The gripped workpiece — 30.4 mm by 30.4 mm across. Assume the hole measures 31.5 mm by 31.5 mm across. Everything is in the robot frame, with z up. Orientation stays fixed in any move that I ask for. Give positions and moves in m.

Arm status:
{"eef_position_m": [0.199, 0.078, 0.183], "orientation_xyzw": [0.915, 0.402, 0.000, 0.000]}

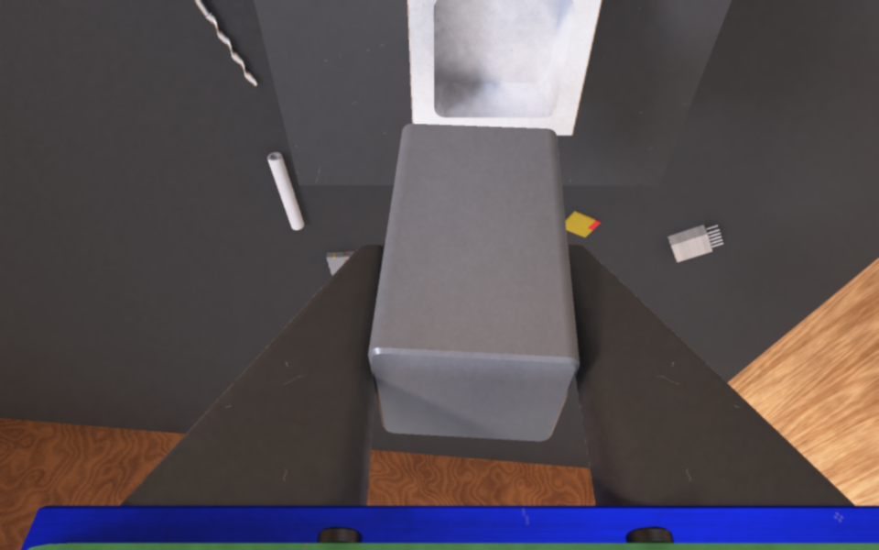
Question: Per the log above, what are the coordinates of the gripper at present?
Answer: [0.199, 0.078, 0.183]
